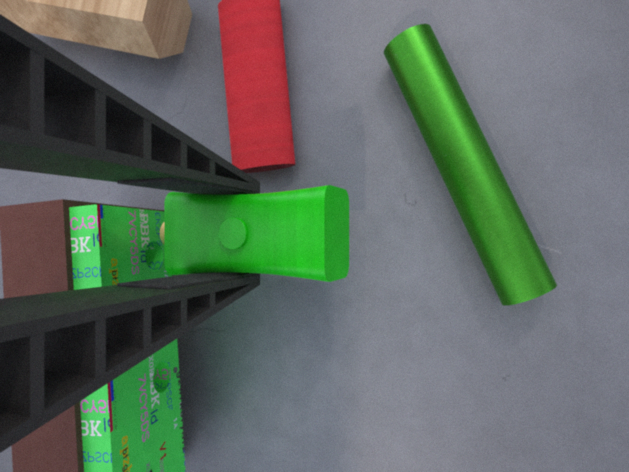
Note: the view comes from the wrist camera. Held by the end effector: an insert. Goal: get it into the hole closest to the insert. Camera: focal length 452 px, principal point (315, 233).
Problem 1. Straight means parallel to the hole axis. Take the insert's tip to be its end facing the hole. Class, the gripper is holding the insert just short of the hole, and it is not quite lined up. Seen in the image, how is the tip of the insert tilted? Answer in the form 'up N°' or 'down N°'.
up 4°
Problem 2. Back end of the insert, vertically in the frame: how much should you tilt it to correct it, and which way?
4°, up
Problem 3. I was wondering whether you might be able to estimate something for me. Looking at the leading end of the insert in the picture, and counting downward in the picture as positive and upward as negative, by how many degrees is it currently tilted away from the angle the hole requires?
-4°
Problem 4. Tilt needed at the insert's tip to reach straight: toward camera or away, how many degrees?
Toward, 9°
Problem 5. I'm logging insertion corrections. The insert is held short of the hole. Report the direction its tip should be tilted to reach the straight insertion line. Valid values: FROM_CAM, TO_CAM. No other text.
TO_CAM
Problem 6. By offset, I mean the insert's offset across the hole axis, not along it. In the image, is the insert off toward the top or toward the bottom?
Top
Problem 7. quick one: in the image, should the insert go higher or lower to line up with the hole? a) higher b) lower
b
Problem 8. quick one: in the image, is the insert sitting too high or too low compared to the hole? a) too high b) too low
a
